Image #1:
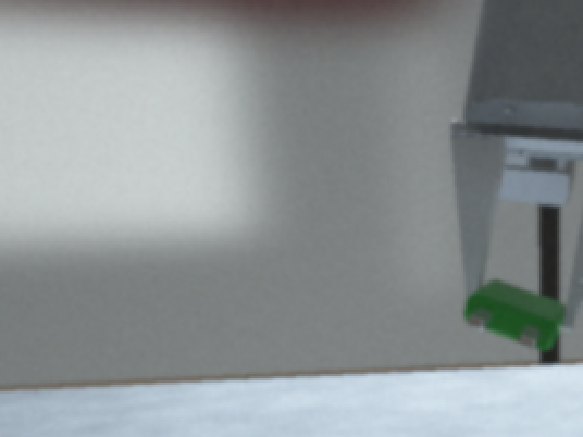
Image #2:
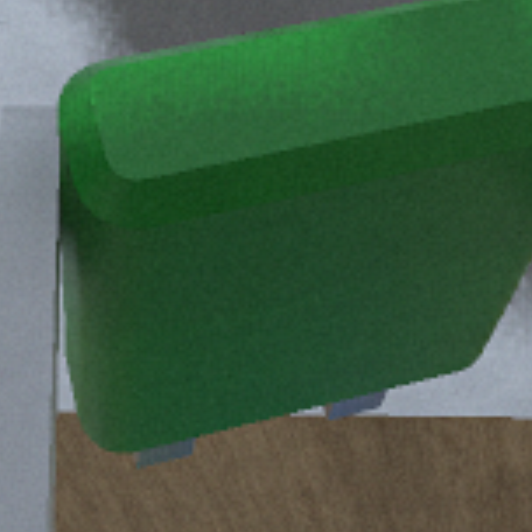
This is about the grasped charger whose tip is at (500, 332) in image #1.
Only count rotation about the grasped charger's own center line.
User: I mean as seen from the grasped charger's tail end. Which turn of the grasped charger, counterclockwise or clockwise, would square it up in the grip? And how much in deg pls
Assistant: 13 deg clockwise
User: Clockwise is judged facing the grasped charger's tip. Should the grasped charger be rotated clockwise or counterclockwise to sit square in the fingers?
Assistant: Counterclockwise
